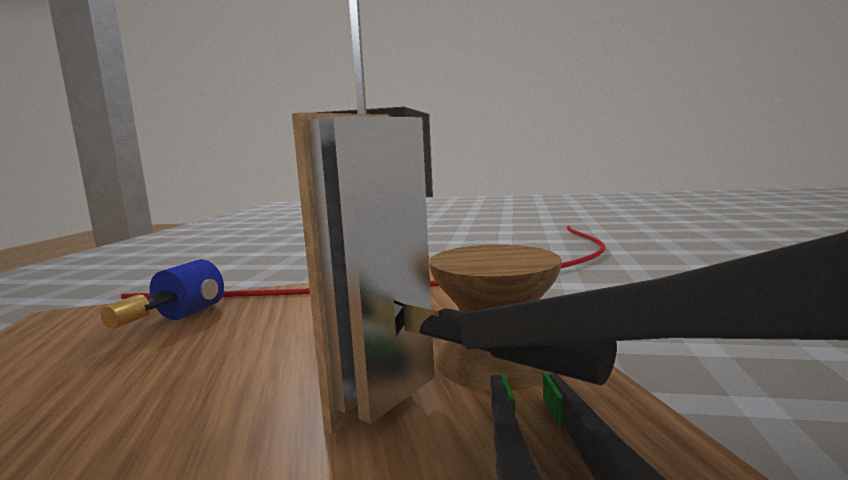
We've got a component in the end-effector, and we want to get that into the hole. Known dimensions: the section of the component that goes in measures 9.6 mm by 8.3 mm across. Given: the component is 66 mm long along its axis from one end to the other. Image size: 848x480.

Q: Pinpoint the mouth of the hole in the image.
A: (402, 315)
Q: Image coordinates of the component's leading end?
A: (408, 314)
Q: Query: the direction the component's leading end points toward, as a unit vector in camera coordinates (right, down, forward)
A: [-0.80, -0.09, 0.59]
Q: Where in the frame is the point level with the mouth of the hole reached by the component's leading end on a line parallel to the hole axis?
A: (405, 313)
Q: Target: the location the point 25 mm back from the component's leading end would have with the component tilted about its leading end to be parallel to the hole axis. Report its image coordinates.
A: (472, 328)
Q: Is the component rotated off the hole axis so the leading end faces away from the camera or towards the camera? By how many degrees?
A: 0°
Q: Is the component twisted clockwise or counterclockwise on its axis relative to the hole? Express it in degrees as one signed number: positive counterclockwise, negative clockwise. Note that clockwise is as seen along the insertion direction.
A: 0
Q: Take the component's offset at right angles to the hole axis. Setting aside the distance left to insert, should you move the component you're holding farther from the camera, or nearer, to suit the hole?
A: Nearer
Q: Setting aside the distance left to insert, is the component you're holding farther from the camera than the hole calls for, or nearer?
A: Farther
